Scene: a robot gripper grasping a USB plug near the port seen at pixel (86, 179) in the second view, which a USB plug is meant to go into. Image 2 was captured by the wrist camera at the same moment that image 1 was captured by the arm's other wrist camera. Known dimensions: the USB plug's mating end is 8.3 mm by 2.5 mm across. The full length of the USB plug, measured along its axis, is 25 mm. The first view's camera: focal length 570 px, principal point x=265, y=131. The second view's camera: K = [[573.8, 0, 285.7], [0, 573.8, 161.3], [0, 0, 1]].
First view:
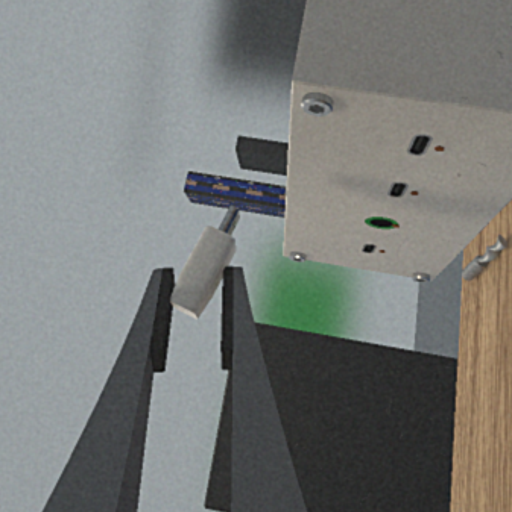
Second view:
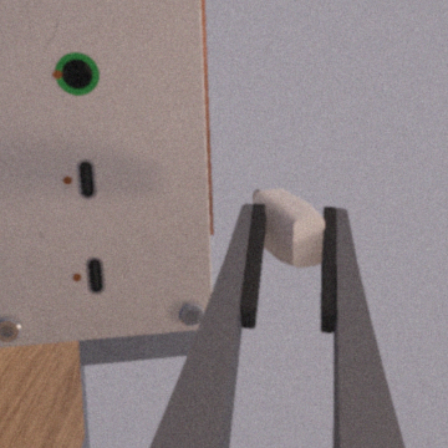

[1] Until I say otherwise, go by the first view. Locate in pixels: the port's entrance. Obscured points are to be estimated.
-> x=397, y=189
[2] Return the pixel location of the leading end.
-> x=235, y=211
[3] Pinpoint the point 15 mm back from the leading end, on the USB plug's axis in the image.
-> x=206, y=268
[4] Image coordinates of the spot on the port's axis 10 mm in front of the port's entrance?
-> x=395, y=227
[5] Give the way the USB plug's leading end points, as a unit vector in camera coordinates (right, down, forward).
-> [0.43, -0.80, 0.41]
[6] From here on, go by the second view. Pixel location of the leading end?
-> x=257, y=206
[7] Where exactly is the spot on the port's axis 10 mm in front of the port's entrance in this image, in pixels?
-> x=79, y=191
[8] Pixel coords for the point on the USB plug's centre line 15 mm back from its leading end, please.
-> x=285, y=226
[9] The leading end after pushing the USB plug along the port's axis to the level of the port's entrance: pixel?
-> x=250, y=189
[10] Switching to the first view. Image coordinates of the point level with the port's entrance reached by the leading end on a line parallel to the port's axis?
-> x=246, y=159
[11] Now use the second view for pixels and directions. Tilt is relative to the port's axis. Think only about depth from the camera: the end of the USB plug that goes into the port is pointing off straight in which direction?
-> Away from the camera
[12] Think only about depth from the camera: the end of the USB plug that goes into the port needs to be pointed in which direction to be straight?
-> Toward the camera
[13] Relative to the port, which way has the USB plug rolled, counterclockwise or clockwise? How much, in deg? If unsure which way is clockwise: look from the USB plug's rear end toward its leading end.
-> 2° clockwise
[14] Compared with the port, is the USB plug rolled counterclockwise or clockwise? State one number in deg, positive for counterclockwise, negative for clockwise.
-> -2
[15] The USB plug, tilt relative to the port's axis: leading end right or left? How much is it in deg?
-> 15° left
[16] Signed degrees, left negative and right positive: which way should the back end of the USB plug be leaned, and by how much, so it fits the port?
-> -15°
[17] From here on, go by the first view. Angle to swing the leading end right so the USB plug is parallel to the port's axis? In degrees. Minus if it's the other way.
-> -15
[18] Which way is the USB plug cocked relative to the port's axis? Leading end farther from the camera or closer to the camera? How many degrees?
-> 1° closer
